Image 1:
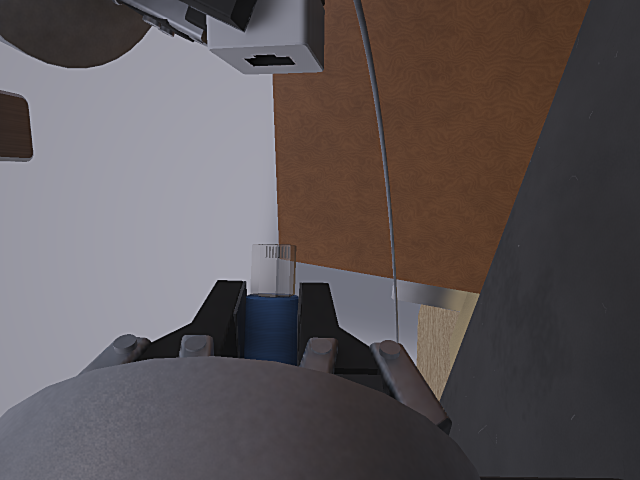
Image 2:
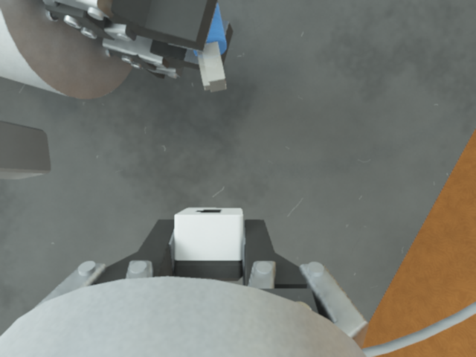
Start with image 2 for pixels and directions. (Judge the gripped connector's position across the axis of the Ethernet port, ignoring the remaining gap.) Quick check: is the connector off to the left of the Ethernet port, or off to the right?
It's off to the right.
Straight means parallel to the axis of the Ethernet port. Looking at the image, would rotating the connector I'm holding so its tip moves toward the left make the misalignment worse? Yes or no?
No
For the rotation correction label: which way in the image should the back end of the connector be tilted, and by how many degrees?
Right, 12°
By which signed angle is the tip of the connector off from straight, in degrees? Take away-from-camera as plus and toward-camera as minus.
-3°
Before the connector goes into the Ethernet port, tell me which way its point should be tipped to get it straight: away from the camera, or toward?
Away
